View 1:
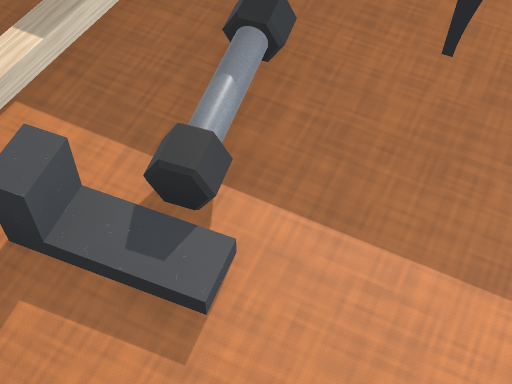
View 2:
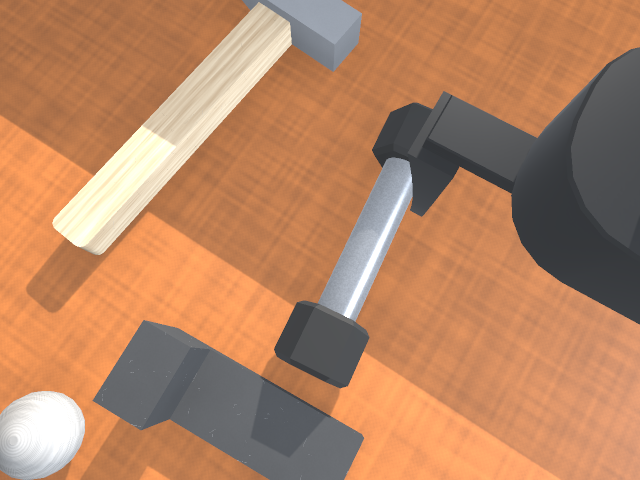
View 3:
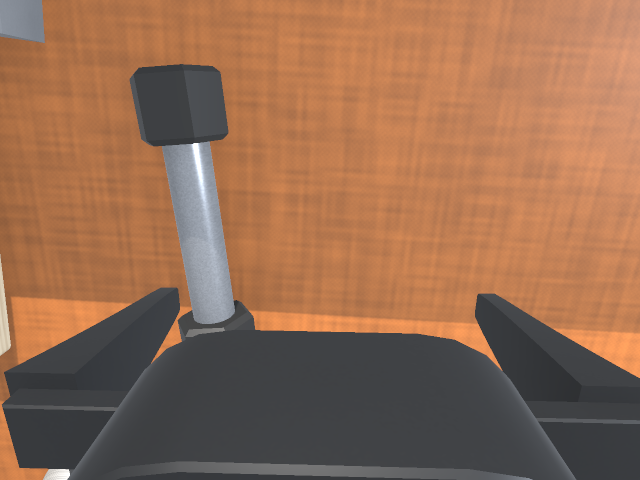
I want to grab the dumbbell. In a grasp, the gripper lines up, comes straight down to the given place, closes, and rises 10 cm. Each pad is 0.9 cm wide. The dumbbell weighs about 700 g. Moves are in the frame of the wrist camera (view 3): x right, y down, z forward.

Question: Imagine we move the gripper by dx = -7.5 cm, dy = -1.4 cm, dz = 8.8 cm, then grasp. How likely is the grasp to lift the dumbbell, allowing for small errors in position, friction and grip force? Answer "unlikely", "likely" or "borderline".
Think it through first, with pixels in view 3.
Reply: Open fingertips: (102, 252) and (288, 256)
Their height above the table: 1.6 cm
Way in: clear.
The fingers overlap it by 1.6 cm from their tips.
Width at the pads: 2.3 cm
Once gripped, the pads press on it head-on.
Weight: about 700 g
Center of mass: (201, 233), 1.4 cm horizontally from the middle of where it's gripped
The pads can hold that.
Answer: likely
